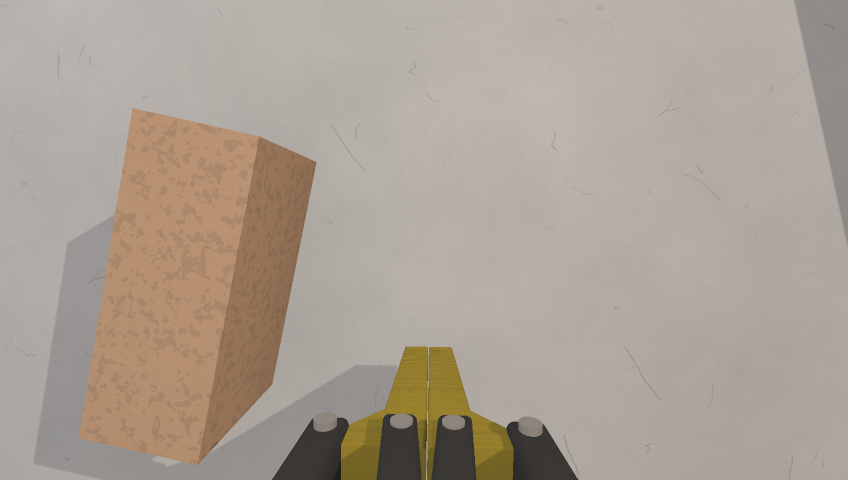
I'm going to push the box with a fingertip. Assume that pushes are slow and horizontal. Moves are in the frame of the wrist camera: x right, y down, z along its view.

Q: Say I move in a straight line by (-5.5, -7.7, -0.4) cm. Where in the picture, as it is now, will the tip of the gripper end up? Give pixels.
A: (256, 133)

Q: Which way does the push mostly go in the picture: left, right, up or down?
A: up

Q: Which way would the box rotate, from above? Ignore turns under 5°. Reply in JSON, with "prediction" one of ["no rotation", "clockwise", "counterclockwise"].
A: {"prediction": "counterclockwise"}
